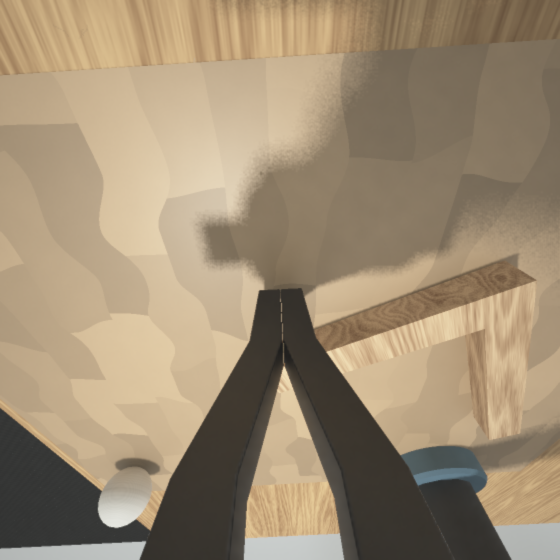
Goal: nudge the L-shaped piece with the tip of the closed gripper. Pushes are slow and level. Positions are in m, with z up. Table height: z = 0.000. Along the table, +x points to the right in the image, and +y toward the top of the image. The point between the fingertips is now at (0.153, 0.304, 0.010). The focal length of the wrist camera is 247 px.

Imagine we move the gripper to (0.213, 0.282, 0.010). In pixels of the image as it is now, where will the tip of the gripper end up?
(396, 334)

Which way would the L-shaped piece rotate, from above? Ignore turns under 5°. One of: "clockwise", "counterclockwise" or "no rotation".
no rotation
